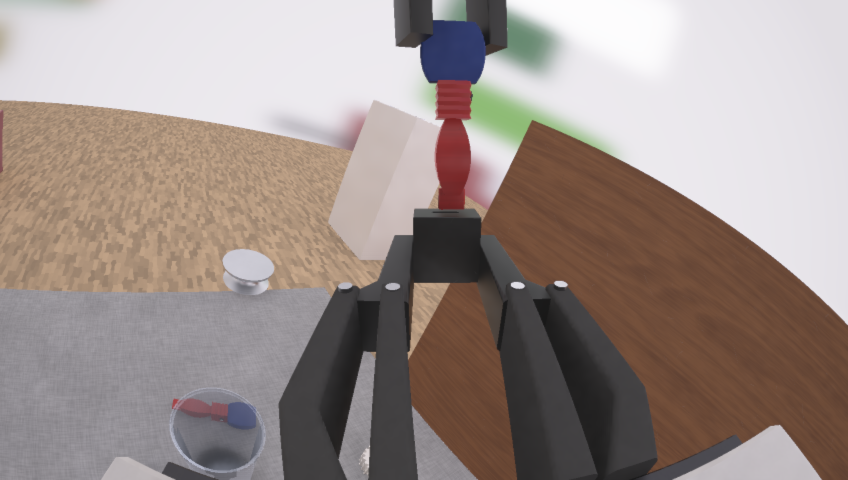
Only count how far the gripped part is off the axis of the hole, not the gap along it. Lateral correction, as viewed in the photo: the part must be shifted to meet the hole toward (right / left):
Left
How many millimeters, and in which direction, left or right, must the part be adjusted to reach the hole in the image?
2.7 mm, left
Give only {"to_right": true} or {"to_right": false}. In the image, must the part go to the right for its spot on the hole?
{"to_right": false}
